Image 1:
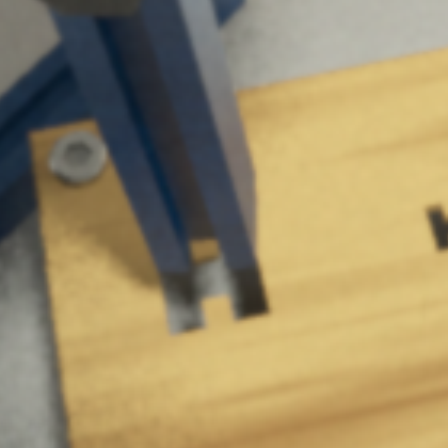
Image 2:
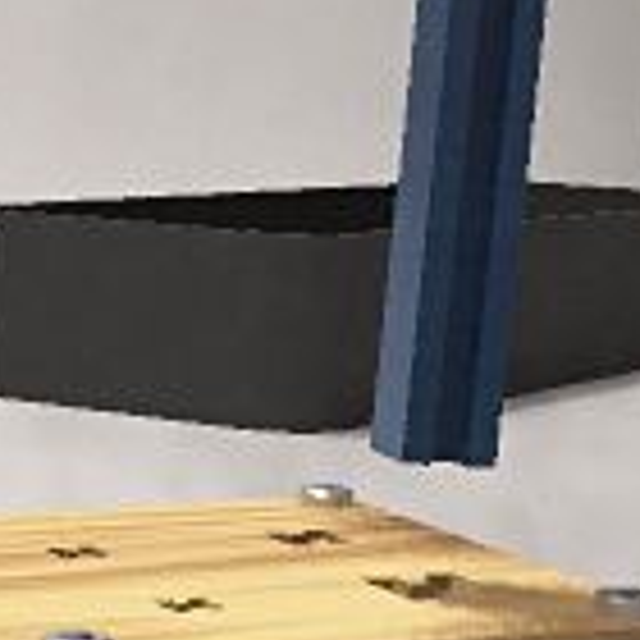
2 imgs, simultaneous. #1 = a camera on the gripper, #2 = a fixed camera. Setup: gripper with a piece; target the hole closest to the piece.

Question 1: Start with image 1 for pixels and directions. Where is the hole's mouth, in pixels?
[210, 276]
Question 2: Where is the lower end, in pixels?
[208, 222]
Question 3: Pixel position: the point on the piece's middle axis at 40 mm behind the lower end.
[141, 24]
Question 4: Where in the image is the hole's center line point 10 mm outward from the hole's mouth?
[204, 238]
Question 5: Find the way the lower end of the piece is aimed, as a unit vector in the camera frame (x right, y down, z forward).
[0.13, 0.62, 0.78]
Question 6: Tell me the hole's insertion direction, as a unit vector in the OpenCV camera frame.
[0.06, 0.63, 0.77]
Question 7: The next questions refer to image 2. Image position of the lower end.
[432, 459]
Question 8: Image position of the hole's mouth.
[432, 586]
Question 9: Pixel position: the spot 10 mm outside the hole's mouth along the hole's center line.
[436, 493]
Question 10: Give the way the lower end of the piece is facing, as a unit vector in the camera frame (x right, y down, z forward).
[-0.10, 0.99, 0.10]
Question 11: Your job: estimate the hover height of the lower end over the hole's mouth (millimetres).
13.7 mm
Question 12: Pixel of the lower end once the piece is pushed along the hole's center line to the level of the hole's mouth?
[426, 586]
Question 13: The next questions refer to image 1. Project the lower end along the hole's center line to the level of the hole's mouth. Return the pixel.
[216, 276]
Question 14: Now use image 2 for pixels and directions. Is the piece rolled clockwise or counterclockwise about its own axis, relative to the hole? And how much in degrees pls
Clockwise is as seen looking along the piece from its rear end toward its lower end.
Clockwise, 11°
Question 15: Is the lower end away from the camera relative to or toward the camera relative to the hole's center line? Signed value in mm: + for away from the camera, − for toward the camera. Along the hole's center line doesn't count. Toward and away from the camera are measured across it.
-0.3
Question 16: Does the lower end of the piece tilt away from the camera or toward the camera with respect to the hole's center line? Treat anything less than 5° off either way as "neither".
neither
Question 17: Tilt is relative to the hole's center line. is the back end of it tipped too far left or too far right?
right
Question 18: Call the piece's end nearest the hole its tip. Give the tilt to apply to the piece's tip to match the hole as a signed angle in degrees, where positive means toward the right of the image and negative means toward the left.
+4°
